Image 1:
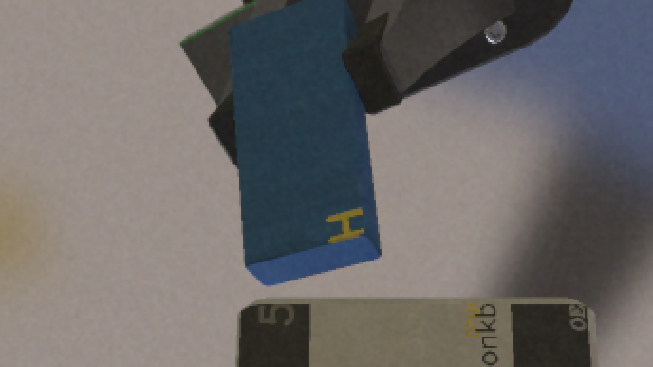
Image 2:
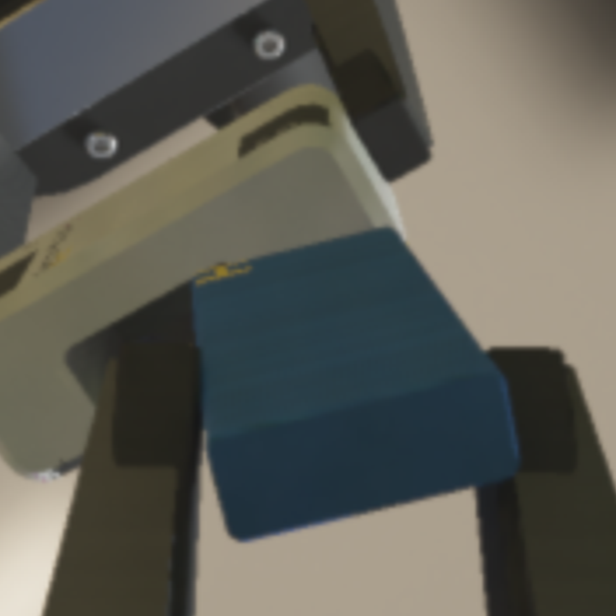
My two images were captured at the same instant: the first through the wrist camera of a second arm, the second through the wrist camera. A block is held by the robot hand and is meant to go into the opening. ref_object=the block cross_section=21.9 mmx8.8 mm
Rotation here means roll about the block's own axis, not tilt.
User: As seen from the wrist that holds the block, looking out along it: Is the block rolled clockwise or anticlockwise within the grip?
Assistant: anticlockwise

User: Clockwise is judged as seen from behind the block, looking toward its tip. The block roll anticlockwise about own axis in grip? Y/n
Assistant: yes

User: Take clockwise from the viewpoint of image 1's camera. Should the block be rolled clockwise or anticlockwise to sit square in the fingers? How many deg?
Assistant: anticlockwise, 14°

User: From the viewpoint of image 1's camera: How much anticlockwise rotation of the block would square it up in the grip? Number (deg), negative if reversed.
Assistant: 14
